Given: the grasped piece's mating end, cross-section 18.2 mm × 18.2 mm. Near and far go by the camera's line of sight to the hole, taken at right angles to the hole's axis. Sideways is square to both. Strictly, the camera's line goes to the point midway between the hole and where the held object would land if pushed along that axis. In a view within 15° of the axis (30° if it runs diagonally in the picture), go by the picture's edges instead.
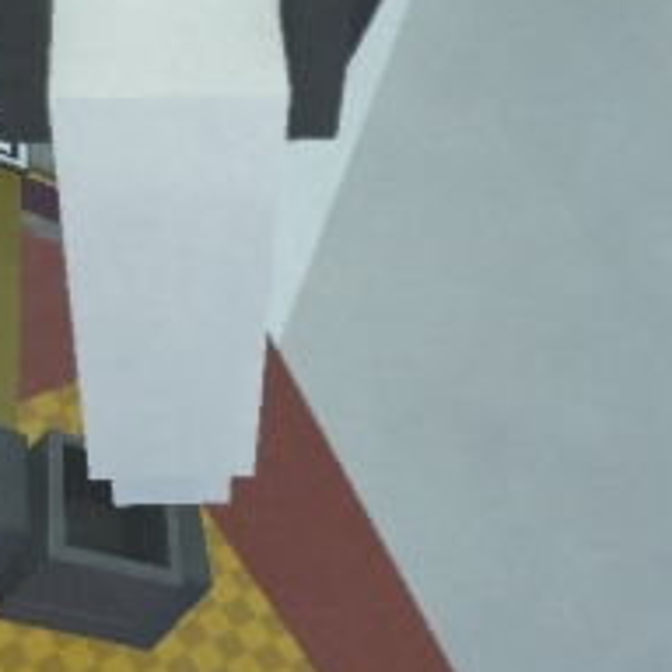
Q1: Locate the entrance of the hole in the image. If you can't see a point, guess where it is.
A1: (116, 505)
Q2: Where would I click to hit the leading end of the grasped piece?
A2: (169, 458)
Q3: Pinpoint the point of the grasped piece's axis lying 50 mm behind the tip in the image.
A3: (168, 249)
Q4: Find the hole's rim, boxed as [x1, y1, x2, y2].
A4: [62, 441, 170, 569]
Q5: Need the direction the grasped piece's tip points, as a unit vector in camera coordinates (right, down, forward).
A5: [0.01, 0.61, 0.79]
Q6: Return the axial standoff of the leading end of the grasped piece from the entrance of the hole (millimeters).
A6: 11 mm
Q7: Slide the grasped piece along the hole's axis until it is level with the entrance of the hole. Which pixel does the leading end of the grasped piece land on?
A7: (136, 489)
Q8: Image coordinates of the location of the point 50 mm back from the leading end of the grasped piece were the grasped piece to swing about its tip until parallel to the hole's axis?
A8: (360, 275)
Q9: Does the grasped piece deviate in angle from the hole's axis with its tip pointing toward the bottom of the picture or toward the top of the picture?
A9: Down
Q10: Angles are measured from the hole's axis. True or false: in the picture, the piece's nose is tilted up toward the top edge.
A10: False
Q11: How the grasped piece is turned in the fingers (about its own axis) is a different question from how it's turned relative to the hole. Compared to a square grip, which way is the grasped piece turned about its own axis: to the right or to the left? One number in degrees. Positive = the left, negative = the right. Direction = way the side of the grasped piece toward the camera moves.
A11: -1
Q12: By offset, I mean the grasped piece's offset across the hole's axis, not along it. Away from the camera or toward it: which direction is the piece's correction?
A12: Toward the camera.
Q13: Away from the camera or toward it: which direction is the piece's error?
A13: Away from the camera.
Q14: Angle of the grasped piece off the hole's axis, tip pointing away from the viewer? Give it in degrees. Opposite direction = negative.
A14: +22
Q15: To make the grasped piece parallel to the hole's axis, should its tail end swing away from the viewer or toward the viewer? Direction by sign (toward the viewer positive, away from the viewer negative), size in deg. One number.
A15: -22
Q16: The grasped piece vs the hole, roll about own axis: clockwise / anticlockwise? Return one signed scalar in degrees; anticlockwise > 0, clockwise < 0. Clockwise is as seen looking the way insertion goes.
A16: -3
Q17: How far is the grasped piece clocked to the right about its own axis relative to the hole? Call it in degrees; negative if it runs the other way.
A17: -3
